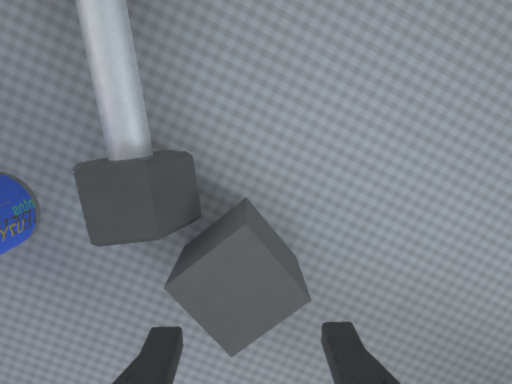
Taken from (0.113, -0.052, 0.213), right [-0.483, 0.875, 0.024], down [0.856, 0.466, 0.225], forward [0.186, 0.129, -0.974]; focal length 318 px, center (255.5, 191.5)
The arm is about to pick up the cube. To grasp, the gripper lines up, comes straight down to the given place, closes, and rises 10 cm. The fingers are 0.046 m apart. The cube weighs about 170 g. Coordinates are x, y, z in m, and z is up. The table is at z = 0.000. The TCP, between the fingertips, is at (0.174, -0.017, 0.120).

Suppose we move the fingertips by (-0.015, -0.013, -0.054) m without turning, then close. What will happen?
The fingers miss it, and close on air.
